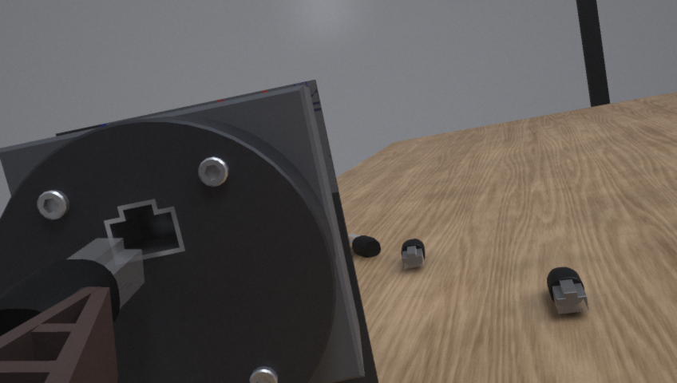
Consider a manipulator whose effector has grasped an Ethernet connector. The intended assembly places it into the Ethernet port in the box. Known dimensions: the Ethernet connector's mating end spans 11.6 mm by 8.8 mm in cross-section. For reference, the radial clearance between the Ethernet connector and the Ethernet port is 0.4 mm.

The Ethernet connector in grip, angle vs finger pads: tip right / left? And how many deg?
0°
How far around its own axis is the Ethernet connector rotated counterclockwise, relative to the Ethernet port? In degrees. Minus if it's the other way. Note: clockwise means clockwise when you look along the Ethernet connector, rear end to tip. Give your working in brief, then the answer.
Across its tip, its midline runs from (111,243) to (115,287)
Matched to the Ethernet port, that would run from (106,243) to (119,287)
So it's rolled about 11° clockwise
Final answer: -11
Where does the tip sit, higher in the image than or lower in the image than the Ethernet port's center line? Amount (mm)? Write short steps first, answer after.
Tip at (113,265), Ethernet port at (144,235)
Gap along the axis ≈ 5.0 mm
Pushed straight in, it lands at (122,258)
Its miss has a component of 22.9 px down in the image
Scale that way ≈ 4.94 px/mm
Offset = 22.9 / 4.94 = 4.6 mm
Final answer: 4.6 mm lower
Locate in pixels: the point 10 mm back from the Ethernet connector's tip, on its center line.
(91,284)
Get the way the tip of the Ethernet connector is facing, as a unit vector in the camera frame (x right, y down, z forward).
[0.01, -0.20, 0.98]
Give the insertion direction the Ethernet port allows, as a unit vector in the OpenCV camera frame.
[-0.01, -0.15, 0.99]
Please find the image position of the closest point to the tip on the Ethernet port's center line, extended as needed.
(136,241)
